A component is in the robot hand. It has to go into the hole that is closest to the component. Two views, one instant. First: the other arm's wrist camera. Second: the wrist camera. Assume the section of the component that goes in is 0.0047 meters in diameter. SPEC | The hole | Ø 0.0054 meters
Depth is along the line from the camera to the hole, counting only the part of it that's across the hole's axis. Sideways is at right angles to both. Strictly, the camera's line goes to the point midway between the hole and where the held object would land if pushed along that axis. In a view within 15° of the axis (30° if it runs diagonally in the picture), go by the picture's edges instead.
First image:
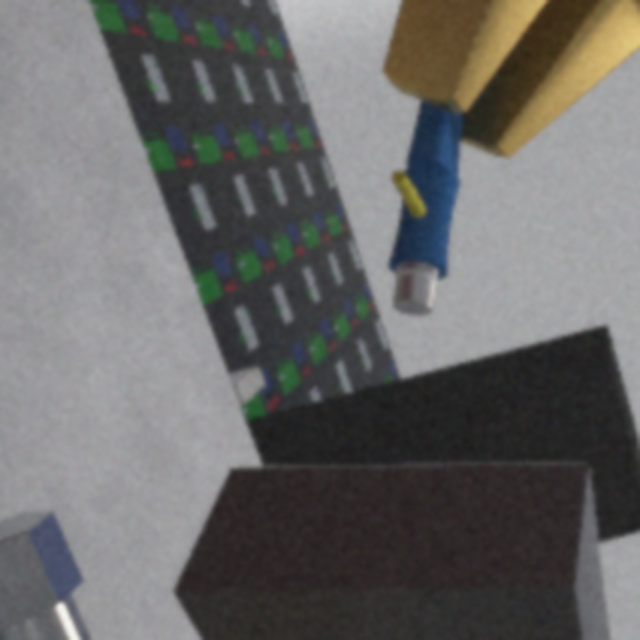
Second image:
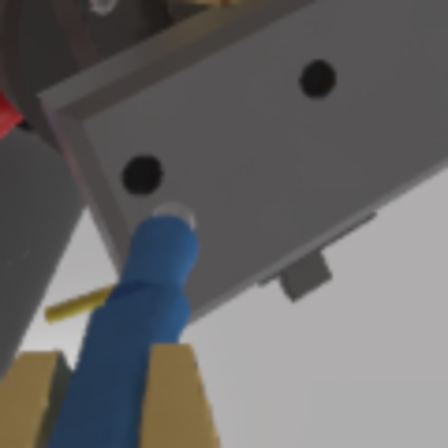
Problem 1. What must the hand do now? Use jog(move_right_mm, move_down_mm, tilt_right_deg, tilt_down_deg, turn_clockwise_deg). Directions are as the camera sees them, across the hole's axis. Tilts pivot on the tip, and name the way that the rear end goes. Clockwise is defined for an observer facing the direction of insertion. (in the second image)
jog(2.9, 1.0, 25, -13, 0)
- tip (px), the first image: (412, 308)
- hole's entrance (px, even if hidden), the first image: (380, 492)
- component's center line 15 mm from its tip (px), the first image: (429, 197)
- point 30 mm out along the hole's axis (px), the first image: (439, 303)
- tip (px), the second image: (173, 221)
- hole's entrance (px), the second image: (142, 175)
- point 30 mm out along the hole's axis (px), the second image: (209, 236)
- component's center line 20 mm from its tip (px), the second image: (134, 329)
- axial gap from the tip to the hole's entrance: 26.2 mm
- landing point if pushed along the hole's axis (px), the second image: (119, 170)
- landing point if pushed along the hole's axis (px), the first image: (354, 477)
